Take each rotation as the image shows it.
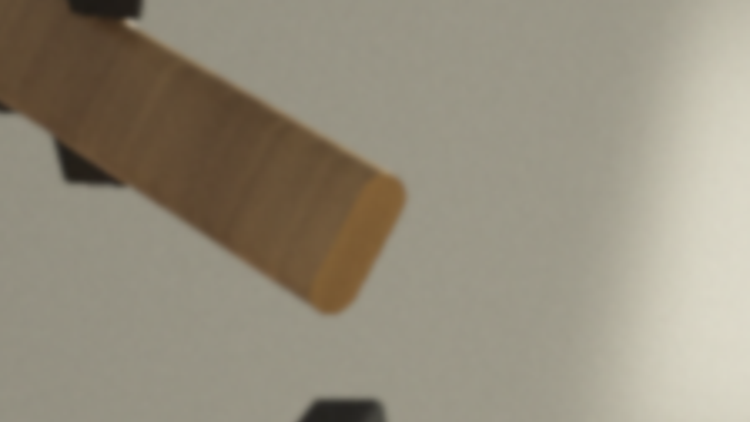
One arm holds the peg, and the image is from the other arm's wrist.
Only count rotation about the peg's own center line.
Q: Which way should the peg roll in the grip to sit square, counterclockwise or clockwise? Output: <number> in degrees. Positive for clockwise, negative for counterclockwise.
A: -26
